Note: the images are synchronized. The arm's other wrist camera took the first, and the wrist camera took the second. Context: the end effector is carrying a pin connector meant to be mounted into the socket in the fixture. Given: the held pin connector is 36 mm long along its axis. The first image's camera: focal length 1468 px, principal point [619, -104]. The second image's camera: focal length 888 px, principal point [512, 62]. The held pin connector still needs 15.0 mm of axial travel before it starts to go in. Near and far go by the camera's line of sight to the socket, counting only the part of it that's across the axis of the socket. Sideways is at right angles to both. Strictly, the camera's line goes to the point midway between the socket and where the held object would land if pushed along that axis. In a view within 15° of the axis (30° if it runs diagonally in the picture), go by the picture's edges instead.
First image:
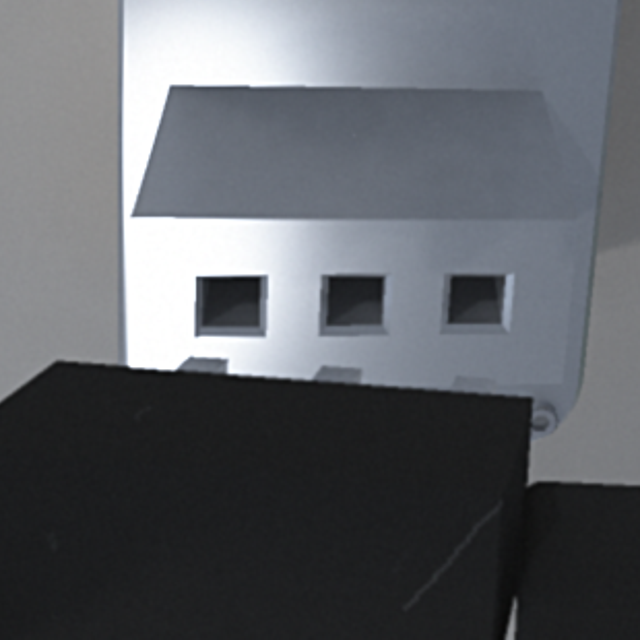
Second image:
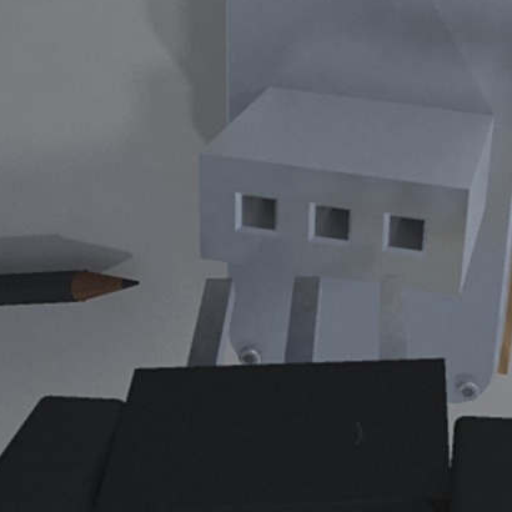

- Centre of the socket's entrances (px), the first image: [355, 305]
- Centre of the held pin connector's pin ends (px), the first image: [340, 387]
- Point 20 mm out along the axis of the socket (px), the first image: [355, 434]
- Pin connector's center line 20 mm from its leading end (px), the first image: [280, 474]
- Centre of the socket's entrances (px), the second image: [330, 225]
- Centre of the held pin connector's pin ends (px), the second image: [308, 284]
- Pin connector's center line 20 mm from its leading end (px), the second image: [294, 411]
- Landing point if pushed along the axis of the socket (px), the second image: [338, 233]
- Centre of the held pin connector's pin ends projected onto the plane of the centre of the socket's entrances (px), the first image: [342, 294]

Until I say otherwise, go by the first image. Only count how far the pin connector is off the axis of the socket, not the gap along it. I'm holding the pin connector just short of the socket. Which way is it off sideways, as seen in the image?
Left.

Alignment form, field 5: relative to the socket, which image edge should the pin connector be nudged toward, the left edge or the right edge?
Right edge

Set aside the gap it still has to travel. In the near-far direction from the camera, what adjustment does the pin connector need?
Move it farther from the camera.

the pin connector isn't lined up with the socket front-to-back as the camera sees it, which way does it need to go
back, away from the camera

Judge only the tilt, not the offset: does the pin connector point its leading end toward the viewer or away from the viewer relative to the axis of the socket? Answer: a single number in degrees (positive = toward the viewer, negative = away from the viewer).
-17

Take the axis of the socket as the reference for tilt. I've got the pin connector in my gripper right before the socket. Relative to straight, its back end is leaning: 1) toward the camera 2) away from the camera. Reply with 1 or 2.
1

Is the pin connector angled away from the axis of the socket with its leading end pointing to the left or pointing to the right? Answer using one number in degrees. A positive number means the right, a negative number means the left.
12

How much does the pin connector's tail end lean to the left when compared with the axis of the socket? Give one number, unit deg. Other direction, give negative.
12

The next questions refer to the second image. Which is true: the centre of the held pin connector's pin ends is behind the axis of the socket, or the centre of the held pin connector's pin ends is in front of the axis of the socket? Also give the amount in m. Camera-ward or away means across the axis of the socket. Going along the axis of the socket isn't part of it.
0.001 m behind

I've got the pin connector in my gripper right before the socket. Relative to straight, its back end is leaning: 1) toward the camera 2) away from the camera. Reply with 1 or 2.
2

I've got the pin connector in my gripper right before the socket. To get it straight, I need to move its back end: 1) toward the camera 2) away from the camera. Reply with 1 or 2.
1
